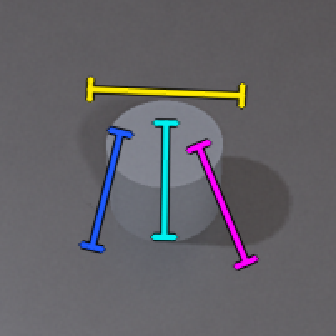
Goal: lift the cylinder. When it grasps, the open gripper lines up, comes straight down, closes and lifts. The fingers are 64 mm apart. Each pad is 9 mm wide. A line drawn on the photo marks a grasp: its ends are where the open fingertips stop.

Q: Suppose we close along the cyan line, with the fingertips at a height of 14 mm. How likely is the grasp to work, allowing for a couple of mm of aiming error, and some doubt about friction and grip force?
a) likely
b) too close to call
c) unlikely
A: a
